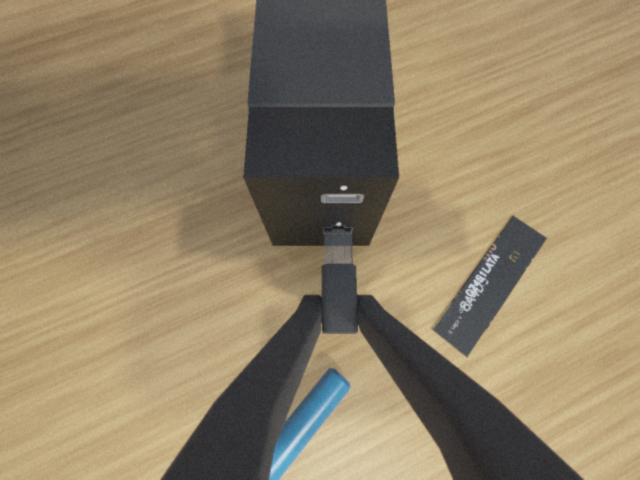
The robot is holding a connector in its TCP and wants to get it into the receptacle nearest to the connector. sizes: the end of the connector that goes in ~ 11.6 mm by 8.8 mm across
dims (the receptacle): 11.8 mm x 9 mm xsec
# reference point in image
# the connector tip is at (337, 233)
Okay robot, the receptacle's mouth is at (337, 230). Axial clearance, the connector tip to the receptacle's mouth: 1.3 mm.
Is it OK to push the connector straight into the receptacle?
Yes. It's lined up and straight, so slide it straight in.
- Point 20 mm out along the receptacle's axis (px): (338, 275)
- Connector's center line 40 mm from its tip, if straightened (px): (339, 328)
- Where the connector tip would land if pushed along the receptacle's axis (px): (337, 230)
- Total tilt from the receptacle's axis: 0 deg
